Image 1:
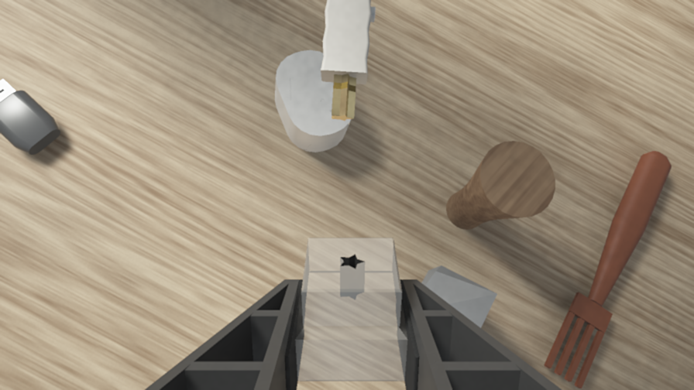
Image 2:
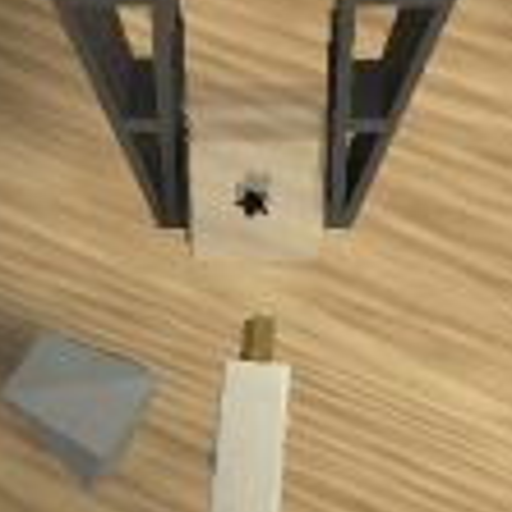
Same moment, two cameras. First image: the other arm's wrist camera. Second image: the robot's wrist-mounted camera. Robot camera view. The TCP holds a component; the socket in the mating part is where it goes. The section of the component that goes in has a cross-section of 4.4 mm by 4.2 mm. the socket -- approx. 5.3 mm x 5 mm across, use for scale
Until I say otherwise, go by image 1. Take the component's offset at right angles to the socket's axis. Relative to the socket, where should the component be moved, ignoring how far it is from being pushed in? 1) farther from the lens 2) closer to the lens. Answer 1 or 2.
2
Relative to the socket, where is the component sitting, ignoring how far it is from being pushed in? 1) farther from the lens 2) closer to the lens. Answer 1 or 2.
1
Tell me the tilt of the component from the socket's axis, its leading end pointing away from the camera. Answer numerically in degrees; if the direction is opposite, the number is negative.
-34
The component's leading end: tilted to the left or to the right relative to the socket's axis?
left
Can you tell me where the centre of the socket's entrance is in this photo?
[351, 261]
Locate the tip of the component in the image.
[341, 117]
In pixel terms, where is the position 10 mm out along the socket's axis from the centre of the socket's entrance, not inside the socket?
[351, 218]
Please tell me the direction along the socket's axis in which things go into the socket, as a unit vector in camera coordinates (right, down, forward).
[0.00, 0.88, 0.47]
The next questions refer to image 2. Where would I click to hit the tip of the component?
[261, 321]
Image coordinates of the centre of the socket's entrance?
[252, 203]
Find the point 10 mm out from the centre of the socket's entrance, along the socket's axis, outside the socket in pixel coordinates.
[251, 229]
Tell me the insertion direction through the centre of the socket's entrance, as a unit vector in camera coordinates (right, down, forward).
[0.04, -0.57, 0.82]
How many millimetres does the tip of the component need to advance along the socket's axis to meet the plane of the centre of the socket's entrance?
28.6 mm
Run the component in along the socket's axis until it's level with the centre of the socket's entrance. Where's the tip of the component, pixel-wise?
[265, 236]
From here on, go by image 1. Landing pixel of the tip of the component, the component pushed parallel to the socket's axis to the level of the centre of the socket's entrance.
[342, 247]
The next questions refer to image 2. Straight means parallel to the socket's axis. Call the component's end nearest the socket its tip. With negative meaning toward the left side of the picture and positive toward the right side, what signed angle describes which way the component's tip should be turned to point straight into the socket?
-2°
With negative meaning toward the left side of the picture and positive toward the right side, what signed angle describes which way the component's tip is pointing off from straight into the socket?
+2°
